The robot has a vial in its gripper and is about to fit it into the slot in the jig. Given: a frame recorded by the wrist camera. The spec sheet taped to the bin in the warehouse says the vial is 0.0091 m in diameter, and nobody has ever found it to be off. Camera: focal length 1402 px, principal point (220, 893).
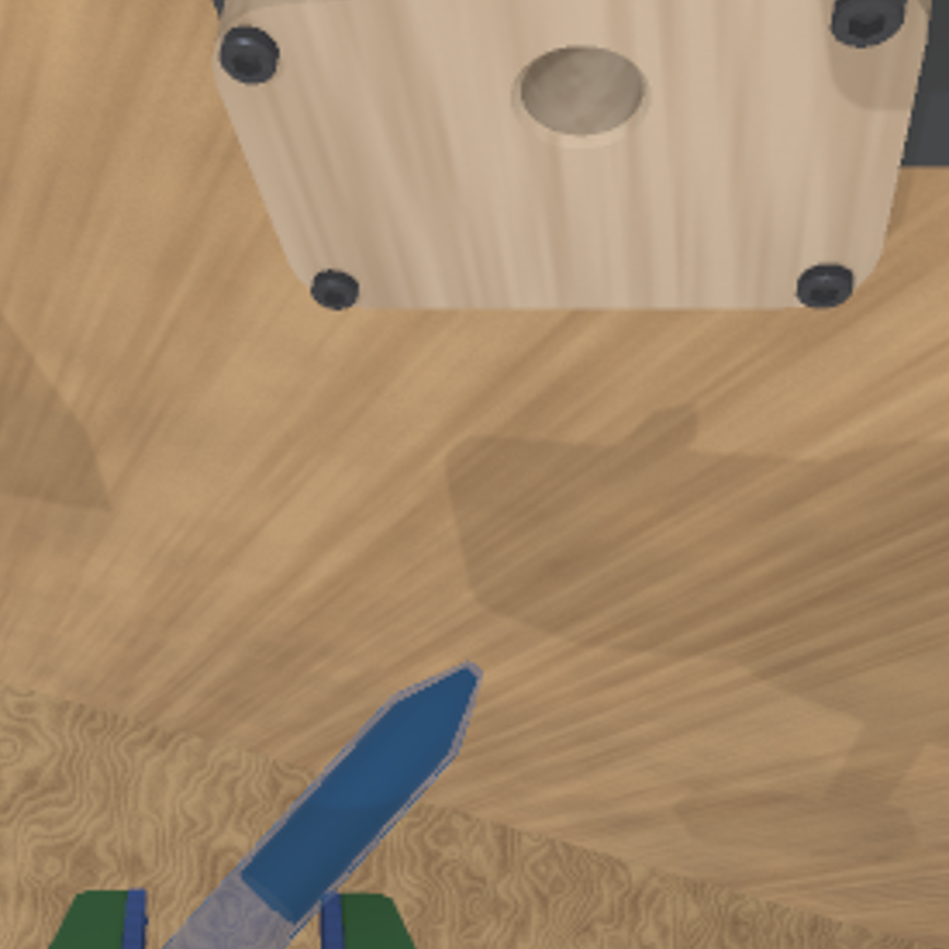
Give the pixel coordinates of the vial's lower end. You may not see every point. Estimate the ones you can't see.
(475, 668)
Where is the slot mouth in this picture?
(579, 99)
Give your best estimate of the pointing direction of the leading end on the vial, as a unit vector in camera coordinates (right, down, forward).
[0.67, -0.73, 0.13]
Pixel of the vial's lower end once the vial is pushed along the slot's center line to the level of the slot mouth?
(570, 142)
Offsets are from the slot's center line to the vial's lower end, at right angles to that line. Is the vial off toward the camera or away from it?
away
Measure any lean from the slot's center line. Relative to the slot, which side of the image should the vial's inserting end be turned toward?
Left
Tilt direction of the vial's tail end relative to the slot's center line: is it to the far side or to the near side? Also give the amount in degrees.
near side, 4°
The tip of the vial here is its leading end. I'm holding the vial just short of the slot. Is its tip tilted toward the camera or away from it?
Away from the camera.
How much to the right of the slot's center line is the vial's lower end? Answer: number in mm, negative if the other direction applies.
0
